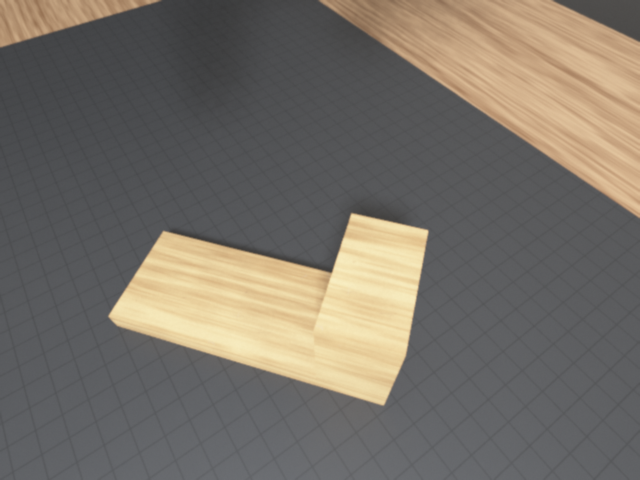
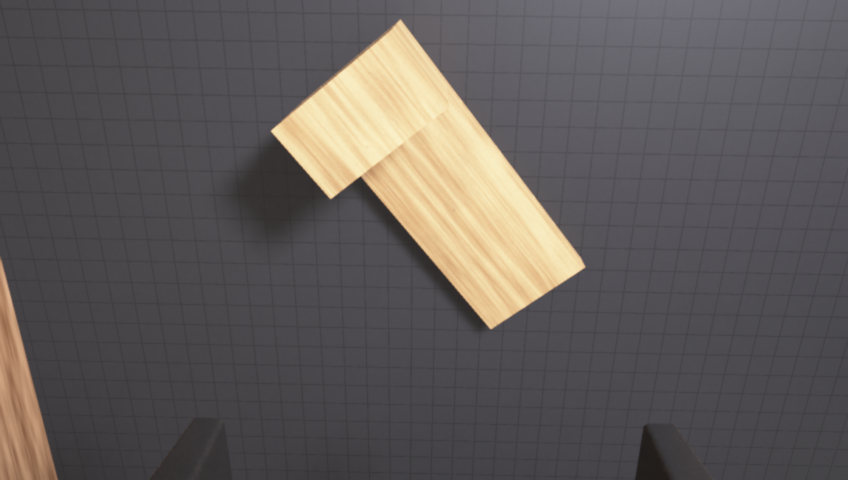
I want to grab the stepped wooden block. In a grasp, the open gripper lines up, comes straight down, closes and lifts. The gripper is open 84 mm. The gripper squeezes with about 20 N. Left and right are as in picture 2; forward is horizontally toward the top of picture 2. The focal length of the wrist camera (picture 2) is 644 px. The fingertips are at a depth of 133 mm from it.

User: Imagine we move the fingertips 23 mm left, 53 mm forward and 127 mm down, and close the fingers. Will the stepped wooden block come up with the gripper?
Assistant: Yes

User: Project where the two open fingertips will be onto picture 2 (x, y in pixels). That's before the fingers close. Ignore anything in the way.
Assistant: (255, 98) and (489, 99)

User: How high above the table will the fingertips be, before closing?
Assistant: 22 mm

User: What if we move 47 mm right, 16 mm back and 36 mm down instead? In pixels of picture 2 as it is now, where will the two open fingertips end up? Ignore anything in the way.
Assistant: (450, 419) and (766, 423)
